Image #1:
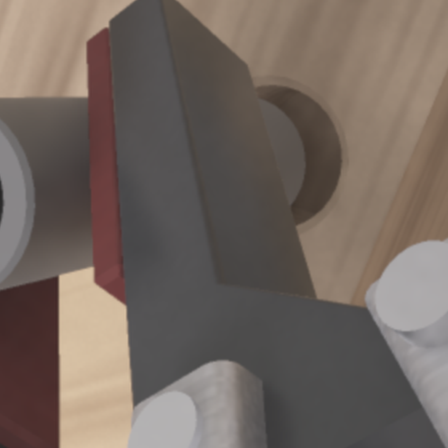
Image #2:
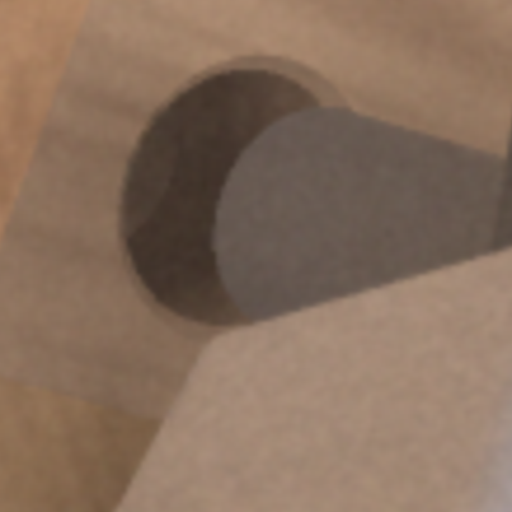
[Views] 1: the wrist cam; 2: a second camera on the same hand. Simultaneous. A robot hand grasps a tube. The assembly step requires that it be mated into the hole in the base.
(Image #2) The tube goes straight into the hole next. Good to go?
Yes. It's lined up and straight, so slide it straight in.
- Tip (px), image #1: (242, 161)
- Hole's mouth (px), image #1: (268, 157)
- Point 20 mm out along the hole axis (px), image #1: (192, 166)
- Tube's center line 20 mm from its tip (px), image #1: (158, 171)
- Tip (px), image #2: (313, 221)
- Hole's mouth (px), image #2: (247, 201)
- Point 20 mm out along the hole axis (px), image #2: (451, 271)
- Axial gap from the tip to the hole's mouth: 7 mm
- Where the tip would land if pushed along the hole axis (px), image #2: (246, 198)
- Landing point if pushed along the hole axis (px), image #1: (266, 158)
